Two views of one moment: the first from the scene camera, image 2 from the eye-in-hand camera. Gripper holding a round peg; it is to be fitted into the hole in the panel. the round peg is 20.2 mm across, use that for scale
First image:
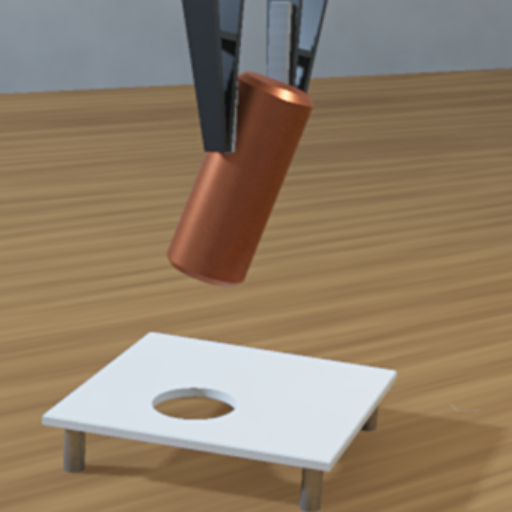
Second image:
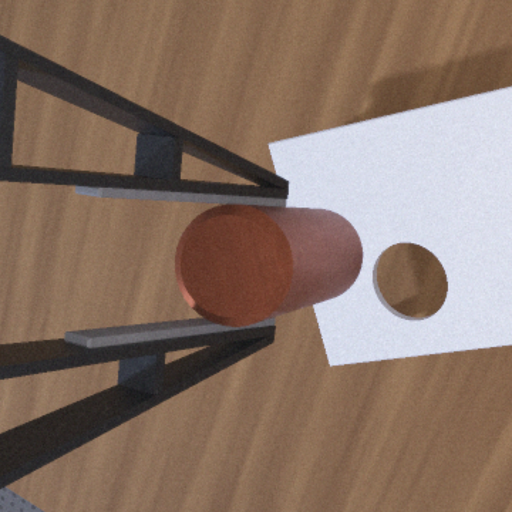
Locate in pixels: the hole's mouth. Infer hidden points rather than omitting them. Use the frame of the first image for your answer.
(194, 403)

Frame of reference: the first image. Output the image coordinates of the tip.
(202, 273)

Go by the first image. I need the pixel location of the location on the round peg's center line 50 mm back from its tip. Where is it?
(275, 90)

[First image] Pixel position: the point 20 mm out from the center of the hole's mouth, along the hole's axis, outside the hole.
(198, 327)

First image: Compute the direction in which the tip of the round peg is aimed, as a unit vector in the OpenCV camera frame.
[-0.39, 0.92, 0.10]

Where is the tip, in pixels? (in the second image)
(320, 254)

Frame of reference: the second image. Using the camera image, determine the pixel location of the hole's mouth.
(409, 282)

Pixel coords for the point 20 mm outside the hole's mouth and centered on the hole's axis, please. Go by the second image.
(375, 306)

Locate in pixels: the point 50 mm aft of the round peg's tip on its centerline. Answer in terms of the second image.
(233, 265)

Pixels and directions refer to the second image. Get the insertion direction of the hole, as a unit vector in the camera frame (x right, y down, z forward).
[0.33, -0.27, 0.91]

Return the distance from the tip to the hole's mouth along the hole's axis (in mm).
28.4 mm

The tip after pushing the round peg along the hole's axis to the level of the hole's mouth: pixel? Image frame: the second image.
(374, 225)

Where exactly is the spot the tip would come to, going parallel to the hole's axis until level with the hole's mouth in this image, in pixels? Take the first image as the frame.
(197, 377)

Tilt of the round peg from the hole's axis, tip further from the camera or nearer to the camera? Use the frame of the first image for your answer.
nearer

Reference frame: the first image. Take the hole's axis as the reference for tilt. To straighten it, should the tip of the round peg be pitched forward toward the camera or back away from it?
The tip should be pitched back away from the camera.

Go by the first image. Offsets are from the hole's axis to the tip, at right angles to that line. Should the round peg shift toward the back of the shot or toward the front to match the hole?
Toward the front

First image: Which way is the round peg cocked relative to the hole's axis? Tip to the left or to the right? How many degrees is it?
left, 17°

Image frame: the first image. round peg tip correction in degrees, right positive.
17

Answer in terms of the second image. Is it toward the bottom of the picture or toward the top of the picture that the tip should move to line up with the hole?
down

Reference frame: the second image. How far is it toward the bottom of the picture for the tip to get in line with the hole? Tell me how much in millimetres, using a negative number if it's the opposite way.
13.7

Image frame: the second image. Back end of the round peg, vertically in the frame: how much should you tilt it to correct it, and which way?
13°, down

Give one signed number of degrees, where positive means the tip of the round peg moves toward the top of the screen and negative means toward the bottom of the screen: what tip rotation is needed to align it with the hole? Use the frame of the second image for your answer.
13
